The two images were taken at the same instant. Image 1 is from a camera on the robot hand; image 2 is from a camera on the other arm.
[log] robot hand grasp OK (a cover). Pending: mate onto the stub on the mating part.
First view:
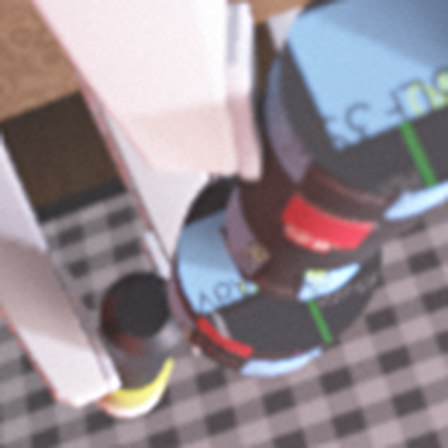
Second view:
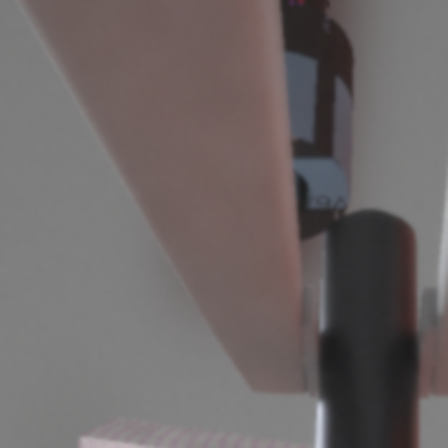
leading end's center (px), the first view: (258, 284)
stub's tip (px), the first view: (143, 311)
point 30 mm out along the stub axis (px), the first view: (152, 277)
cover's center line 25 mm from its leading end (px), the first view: (280, 250)
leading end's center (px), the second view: (264, 193)
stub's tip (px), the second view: (370, 227)
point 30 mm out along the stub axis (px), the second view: (371, 53)
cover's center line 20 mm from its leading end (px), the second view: (273, 81)
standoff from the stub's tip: 8.0 mm
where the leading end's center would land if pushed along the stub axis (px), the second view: (260, 243)
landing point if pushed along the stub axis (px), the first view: (252, 293)
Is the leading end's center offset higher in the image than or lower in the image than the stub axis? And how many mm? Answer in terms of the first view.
2.4 mm higher
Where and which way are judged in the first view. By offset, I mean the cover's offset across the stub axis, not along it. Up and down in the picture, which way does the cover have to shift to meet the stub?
Down
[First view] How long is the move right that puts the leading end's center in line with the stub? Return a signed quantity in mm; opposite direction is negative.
-12.8
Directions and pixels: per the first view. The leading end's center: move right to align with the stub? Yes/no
no
